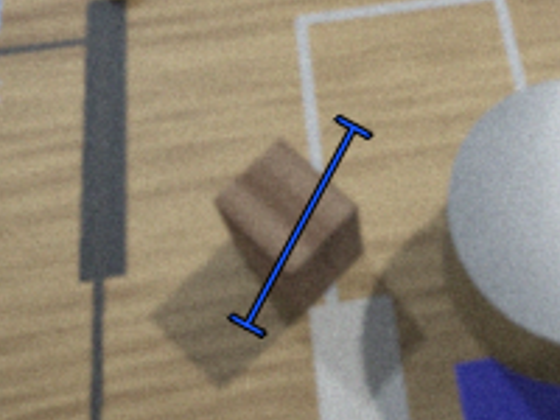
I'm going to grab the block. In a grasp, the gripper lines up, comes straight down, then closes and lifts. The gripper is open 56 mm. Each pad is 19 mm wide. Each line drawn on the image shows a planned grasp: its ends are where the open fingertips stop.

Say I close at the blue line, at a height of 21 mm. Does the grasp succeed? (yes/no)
yes
